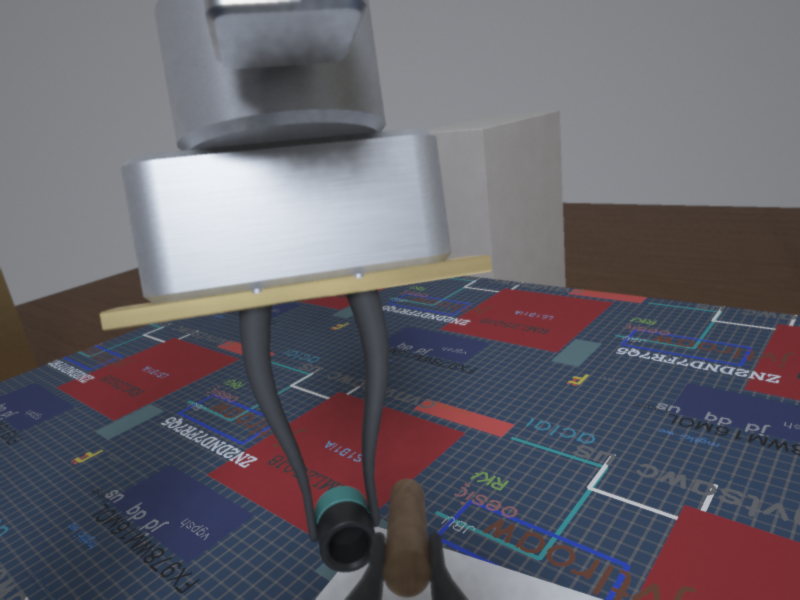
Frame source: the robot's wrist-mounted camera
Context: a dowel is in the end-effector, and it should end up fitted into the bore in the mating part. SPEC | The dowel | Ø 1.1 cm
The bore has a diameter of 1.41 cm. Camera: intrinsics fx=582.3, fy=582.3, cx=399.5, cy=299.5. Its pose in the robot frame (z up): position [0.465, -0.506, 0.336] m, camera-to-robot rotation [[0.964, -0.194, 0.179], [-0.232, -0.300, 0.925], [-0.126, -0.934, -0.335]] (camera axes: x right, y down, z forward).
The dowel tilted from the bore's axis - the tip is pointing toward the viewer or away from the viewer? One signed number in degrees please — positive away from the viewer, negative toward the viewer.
17
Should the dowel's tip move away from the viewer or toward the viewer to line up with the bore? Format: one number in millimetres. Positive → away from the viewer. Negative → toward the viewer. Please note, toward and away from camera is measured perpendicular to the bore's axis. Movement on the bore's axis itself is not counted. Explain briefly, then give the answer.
Tip at [407, 495], bore at [349, 547]
Gap along the axis ≈ 10.4 mm
Pushed straight in, it lands at [400, 478]
Its miss has a component of 47.1 px toward the viewer
Scale that way ≈ 2.56 px/mm
Offset = 47.1 / 2.56 = 18.4 mm
Answer: 18.4
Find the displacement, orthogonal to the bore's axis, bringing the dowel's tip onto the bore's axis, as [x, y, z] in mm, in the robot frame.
[-20.9, -1.7, -20.7]
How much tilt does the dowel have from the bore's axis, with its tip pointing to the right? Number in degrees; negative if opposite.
9
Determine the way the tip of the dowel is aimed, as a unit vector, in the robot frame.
[0.19, 0.92, -0.34]
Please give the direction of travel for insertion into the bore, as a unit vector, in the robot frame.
[0.00, 1.00, -0.08]
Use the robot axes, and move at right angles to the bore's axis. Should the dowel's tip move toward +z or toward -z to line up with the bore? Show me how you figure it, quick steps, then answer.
Move to the right ≈ -23.1 mm, along [0.99, 0.01, 0.11]
Move away from the viewer ≈ 18.4 mm, along [0.11, -0.08, -0.99]
z: -23.1 × 0.11 + 18.4 × -0.99 = -20.8 mm
Answer: -z
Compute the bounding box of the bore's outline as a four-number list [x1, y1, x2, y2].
[328, 529, 369, 566]
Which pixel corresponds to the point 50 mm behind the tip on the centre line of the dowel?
[407, 567]
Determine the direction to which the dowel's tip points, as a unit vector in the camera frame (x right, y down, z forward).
[0.01, 0.00, 1.00]
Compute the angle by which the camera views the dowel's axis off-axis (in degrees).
19 deg
